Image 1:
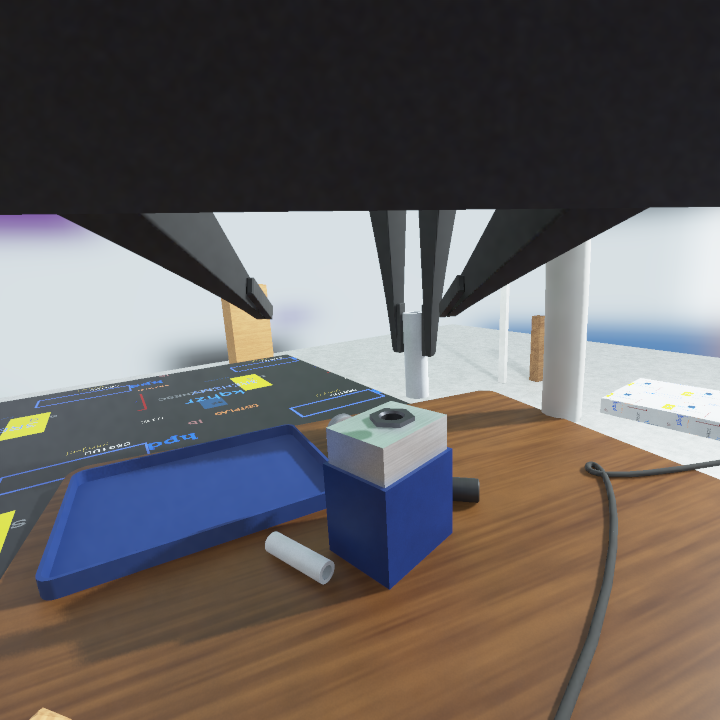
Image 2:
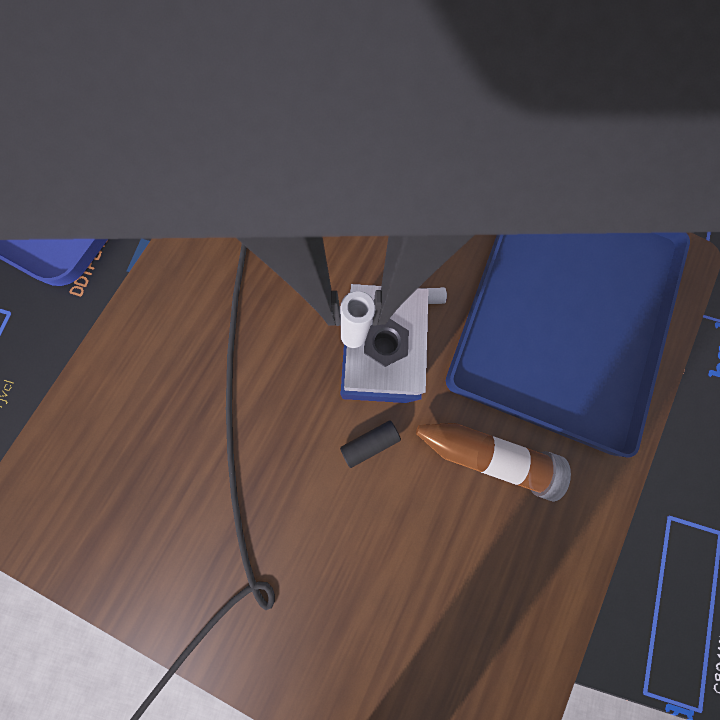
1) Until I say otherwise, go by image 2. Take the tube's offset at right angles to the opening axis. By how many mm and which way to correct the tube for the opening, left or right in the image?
18 mm right

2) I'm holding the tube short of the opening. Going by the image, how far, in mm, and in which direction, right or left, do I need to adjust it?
18 mm, right

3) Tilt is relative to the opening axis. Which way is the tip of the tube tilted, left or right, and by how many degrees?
Left, 2 degrees

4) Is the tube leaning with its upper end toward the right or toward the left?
Its upper end is leaning toward the right.
